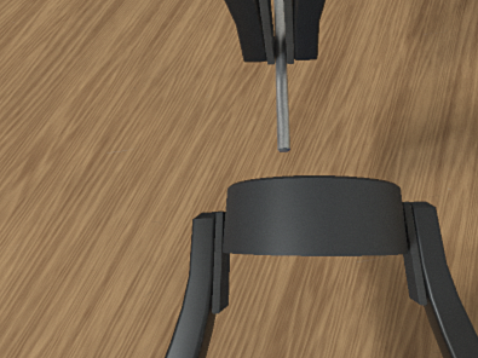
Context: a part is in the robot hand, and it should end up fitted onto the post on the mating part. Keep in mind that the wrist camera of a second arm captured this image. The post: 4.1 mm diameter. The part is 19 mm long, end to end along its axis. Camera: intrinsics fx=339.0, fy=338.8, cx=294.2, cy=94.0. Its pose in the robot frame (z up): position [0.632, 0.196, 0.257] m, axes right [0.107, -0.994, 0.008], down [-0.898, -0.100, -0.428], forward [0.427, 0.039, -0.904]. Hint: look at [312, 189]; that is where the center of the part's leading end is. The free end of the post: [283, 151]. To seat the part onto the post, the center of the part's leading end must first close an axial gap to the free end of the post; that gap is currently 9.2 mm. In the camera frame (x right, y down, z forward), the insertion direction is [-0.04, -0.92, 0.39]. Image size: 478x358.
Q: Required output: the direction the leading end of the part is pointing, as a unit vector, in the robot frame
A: [0.99, 0.10, 0.04]
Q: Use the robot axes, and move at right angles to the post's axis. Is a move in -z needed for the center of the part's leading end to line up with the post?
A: no
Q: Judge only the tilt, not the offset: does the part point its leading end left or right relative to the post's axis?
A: right
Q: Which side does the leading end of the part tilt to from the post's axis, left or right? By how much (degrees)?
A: 3 degrees right
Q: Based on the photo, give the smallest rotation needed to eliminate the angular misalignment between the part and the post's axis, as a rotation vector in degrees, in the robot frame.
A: [0, 0, 3]
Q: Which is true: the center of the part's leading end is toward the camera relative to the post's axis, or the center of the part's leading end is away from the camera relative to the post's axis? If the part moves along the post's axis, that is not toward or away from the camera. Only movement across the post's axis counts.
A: away
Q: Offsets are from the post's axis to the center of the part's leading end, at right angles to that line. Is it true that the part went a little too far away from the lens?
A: Yes
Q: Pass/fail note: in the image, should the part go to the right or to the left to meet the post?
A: To the left
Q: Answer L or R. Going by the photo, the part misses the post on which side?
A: R
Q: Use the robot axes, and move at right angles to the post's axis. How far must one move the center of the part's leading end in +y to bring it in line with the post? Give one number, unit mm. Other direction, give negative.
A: 9.0
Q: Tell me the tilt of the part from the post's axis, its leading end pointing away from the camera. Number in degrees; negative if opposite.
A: 0
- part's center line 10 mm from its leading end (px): [313, 220]
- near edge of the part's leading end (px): [316, 174]
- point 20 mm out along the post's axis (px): [286, 222]
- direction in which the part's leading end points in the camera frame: [0.00, -0.92, 0.39]
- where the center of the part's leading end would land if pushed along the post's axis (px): [311, 162]
